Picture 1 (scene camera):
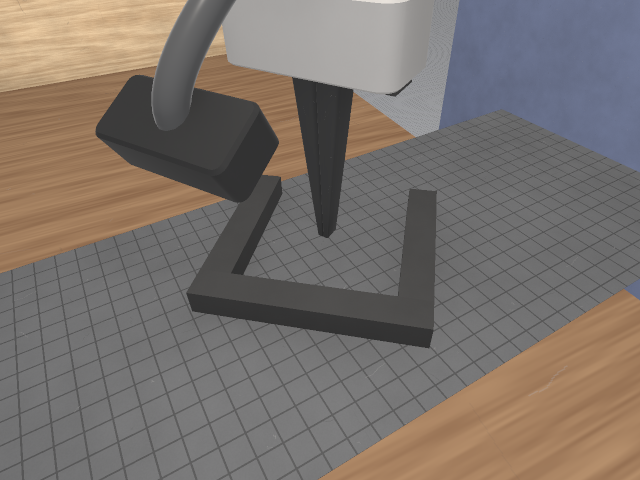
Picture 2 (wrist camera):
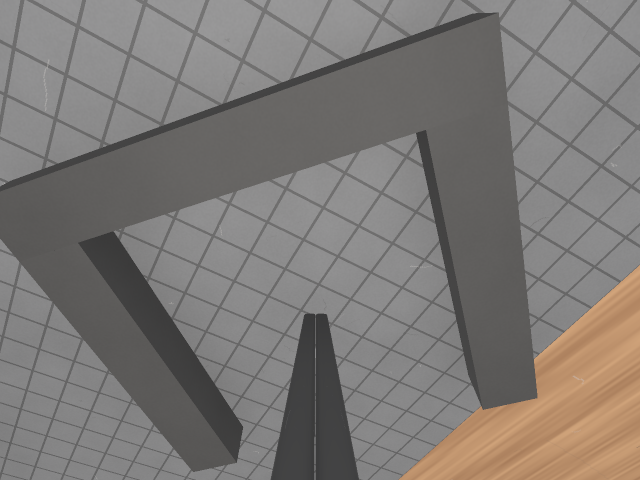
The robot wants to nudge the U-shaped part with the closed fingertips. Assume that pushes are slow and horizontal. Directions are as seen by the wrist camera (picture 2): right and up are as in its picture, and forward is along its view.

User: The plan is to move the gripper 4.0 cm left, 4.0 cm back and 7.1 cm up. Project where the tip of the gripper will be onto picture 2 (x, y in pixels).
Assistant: (167, 96)

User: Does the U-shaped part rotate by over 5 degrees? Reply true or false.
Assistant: false

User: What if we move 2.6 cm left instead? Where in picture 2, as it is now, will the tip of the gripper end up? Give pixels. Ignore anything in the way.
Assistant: (247, 323)
